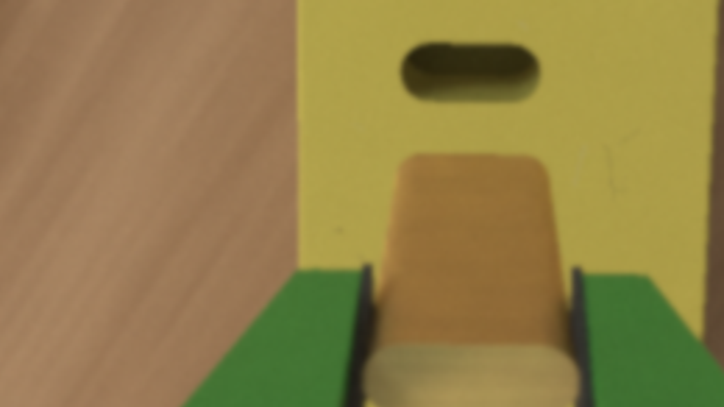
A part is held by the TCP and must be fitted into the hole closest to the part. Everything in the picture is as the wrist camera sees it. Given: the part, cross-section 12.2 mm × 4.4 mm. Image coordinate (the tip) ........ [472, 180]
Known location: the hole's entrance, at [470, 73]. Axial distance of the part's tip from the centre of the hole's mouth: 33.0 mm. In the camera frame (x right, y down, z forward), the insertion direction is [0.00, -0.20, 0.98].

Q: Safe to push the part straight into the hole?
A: Yes. It's lined up and straight, so push it straight in.
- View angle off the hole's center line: 13.9 degrees
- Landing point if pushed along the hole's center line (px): [474, 78]
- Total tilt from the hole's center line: 0.2 degrees
